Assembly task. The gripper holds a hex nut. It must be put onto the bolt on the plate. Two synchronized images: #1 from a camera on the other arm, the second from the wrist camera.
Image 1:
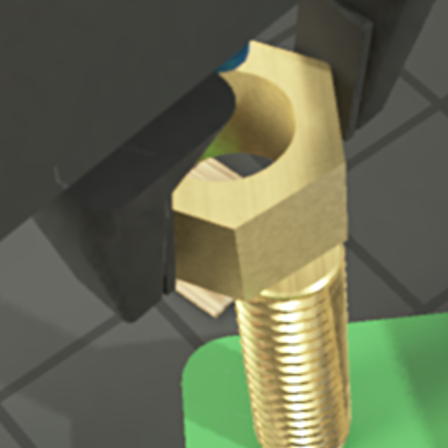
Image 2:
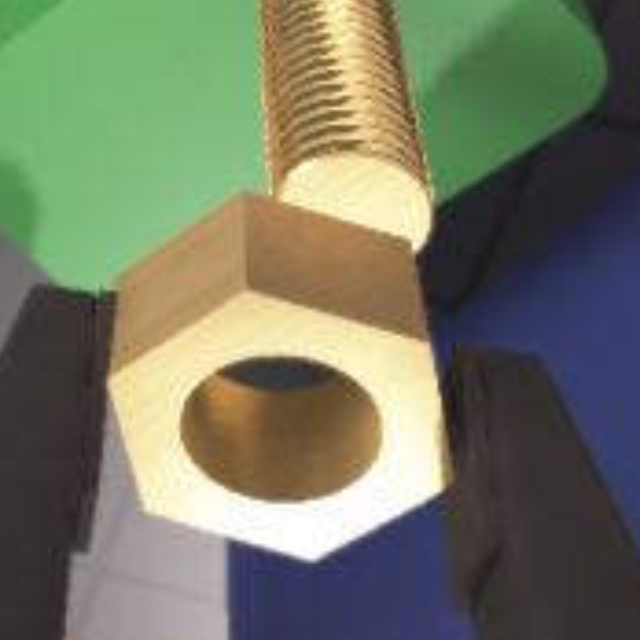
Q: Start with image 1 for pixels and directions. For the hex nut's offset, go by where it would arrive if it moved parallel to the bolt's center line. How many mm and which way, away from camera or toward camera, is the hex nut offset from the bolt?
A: 5.5 mm toward the camera.
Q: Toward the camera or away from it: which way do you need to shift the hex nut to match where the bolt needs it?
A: Away
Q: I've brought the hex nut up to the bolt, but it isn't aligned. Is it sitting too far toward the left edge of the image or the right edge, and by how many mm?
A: The left edge, 5.7 mm
